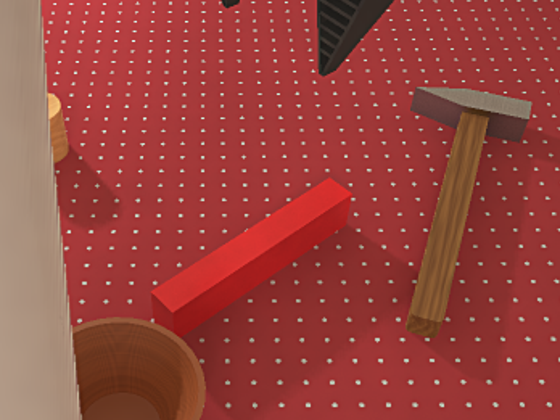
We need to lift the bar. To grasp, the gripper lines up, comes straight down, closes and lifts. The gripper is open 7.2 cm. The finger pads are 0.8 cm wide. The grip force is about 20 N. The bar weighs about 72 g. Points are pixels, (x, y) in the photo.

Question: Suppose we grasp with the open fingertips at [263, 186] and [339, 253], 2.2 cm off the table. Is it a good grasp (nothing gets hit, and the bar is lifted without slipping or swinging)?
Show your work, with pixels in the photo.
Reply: Way in: clear.
The fingers overlap it by 0.6 cm from their tips.
Width at the pads: 2.0 cm
Once gripped, the pads press on it head-on.
Weight: about 72 g
Center of mass: [255, 255], 3.7 cm horizontally from the middle of where it's gripped
The pads can hold that.
Answer: Yes.
